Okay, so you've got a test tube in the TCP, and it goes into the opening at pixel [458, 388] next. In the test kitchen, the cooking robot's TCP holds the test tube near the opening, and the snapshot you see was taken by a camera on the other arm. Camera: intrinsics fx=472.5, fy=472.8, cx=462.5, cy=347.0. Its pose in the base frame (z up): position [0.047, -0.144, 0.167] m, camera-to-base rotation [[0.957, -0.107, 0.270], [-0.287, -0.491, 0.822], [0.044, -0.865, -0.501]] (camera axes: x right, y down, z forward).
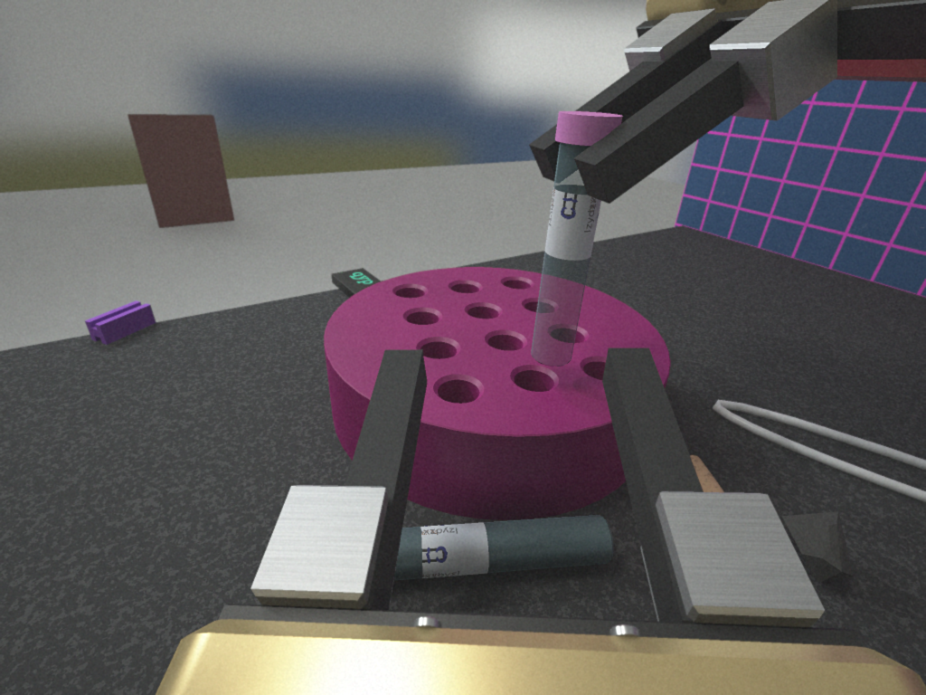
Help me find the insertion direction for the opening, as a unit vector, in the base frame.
[0.00, 0.00, -1.00]
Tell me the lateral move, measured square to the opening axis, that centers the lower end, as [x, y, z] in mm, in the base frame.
[-41.6, 2.6, 0.0]
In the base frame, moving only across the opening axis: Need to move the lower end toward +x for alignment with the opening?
No
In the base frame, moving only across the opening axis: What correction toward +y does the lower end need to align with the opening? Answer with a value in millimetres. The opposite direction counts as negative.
2.6
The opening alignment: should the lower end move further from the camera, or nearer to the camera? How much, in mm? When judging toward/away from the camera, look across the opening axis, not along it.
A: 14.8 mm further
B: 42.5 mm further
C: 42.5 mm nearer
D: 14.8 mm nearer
D
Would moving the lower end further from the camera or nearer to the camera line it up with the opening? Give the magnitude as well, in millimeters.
Nearer, 14.8 mm
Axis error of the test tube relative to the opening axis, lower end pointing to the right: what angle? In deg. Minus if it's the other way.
-0.1
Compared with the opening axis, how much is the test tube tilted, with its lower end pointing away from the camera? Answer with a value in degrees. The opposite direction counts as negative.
0.0
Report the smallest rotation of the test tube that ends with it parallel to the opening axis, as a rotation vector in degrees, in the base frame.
[0, 0, 0]
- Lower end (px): [550, 357]
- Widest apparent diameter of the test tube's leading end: 36 px
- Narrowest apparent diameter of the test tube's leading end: 18 px
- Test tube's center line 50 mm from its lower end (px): [568, 248]
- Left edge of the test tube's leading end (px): [532, 355]
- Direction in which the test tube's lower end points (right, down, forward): [-0.05, 0.86, 0.50]
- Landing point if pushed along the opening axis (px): [547, 379]
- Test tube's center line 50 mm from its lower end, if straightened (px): [568, 248]
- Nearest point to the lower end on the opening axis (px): [459, 364]
